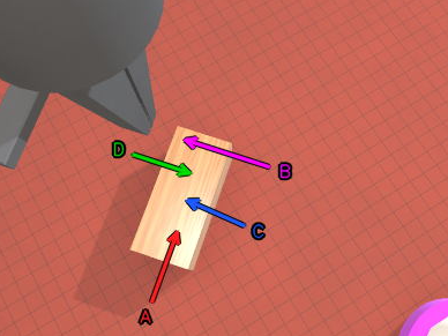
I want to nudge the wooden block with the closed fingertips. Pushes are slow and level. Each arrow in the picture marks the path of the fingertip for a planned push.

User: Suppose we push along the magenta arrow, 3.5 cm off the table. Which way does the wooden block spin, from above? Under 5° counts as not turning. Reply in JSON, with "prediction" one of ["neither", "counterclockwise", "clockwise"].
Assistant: {"prediction": "counterclockwise"}
